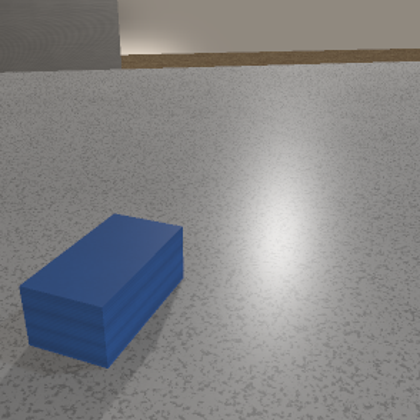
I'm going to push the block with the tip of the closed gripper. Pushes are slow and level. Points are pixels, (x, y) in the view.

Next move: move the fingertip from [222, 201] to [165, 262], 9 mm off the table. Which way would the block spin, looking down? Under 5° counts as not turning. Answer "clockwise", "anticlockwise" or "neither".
clockwise
